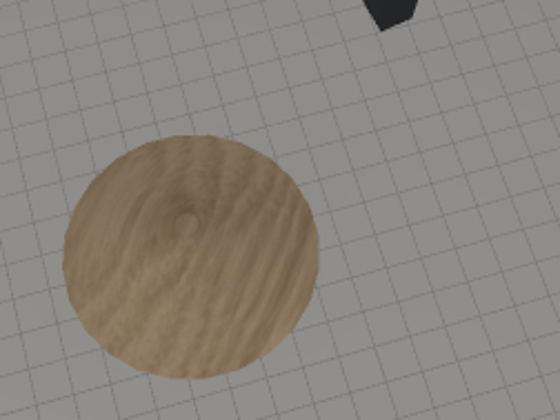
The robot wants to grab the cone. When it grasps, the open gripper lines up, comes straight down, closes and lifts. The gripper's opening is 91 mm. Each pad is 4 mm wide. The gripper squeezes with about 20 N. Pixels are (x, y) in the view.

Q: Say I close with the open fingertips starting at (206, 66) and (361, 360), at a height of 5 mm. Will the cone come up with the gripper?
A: No.
